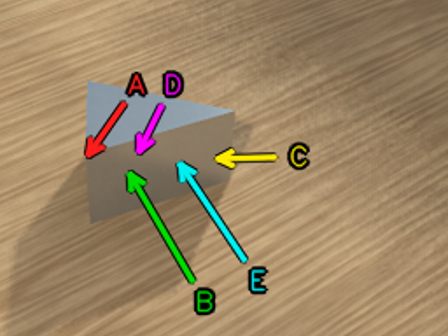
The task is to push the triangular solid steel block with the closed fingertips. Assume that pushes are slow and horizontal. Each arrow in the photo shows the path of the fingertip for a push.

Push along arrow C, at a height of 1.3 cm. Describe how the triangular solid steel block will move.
It slides along with almost no turn.
